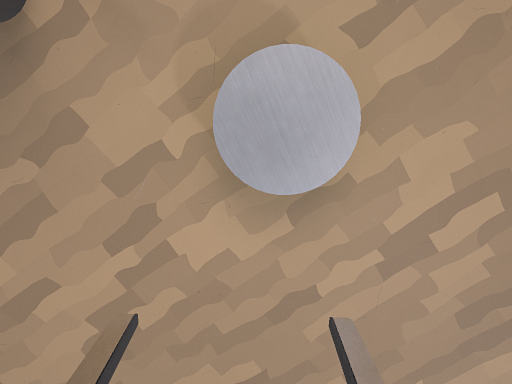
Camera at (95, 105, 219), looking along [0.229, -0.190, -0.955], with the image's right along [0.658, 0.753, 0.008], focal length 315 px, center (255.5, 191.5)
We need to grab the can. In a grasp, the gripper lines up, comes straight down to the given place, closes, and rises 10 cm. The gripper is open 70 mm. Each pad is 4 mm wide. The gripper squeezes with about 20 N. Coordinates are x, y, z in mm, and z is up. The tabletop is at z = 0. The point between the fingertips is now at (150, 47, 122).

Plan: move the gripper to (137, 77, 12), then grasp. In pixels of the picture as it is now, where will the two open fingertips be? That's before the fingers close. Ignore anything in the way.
(211, 170) and (314, 173)

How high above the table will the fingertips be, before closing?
12 mm

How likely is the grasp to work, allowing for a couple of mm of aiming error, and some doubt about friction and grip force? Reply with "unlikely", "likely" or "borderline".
unlikely

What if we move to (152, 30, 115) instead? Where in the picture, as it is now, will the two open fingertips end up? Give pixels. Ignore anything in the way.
(119, 333) and (294, 336)

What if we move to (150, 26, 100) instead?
(122, 311) and (279, 314)

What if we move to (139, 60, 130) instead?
(132, 290) and (345, 294)

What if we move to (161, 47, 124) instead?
(159, 339) and (347, 342)
